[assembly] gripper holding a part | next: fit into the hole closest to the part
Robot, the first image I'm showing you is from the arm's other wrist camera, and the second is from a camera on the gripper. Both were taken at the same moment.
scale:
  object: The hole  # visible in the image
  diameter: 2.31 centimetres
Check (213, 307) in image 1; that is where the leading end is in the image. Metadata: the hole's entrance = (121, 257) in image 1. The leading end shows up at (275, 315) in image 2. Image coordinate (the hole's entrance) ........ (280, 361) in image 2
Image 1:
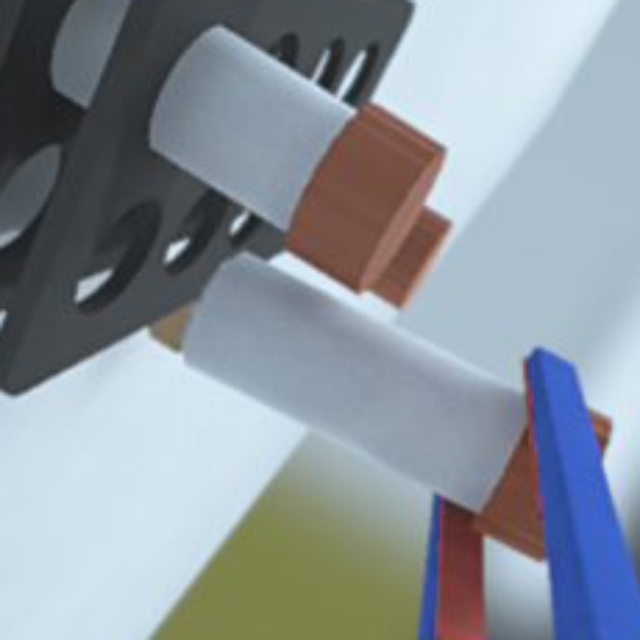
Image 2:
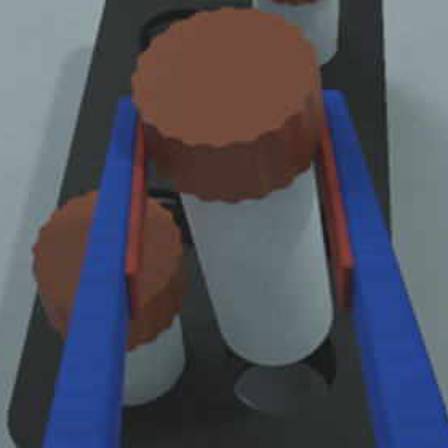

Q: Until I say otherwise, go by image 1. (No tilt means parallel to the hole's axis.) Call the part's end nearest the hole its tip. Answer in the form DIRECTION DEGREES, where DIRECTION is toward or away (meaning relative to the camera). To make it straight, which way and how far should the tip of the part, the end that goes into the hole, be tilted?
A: toward 3
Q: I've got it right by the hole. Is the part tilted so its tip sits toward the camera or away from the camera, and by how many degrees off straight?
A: Tip away from the camera, 3°
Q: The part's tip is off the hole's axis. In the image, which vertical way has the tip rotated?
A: Down
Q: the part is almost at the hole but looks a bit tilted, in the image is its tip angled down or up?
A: its tip is angled down.
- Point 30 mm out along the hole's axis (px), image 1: (273, 350)
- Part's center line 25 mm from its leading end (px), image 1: (344, 373)
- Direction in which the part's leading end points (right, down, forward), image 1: [-0.89, -0.45, -0.01]
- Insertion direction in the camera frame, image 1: [-0.85, -0.52, -0.05]
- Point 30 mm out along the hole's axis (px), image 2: (278, 282)
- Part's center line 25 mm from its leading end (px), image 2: (260, 243)
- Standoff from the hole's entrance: 17.6 mm
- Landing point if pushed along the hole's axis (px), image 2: (276, 359)
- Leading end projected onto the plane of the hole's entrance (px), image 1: (124, 252)
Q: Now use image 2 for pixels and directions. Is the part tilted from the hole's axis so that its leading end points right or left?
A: Right
